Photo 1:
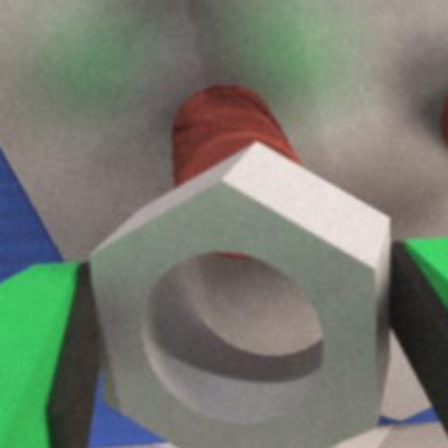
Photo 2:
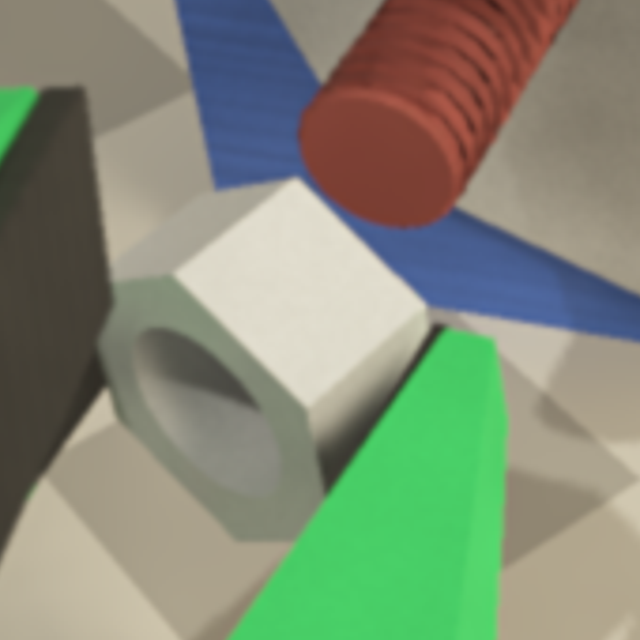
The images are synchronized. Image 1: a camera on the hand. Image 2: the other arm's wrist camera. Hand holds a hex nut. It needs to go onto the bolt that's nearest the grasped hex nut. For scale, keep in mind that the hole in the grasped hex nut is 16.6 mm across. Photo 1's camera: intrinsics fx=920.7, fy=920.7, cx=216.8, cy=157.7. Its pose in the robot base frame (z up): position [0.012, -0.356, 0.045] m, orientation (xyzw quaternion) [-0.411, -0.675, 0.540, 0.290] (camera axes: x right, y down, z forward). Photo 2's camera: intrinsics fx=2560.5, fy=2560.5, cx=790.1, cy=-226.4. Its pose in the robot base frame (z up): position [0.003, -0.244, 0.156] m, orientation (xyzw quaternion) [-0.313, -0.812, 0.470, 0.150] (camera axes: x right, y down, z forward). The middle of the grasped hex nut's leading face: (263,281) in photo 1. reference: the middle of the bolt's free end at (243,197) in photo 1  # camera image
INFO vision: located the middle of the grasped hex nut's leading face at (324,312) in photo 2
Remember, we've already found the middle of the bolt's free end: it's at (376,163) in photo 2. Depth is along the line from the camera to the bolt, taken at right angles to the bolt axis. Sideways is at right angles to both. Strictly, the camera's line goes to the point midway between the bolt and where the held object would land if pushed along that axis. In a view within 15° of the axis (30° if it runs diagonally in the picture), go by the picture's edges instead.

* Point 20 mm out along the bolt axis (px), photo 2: (274,318)
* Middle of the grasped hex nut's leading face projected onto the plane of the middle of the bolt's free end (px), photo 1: (250,237)
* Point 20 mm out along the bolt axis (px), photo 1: (261,258)

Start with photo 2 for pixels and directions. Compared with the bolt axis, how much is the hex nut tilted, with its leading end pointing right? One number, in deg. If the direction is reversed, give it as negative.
16

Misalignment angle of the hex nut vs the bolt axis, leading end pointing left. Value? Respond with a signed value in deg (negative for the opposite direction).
-16

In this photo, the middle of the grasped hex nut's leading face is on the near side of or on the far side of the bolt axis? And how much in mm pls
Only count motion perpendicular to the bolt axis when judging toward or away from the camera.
Far side, 3.8 mm
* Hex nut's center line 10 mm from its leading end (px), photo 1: (240,322)

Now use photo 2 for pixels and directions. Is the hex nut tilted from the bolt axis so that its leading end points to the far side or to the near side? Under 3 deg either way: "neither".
Near side
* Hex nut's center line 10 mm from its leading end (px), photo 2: (238,385)
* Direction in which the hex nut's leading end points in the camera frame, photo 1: [0.26, -0.26, 0.93]
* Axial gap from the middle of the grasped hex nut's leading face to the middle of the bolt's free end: 13.7 mm
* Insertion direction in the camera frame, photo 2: [0.28, -0.51, 0.82]
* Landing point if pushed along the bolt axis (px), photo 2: (391,207)
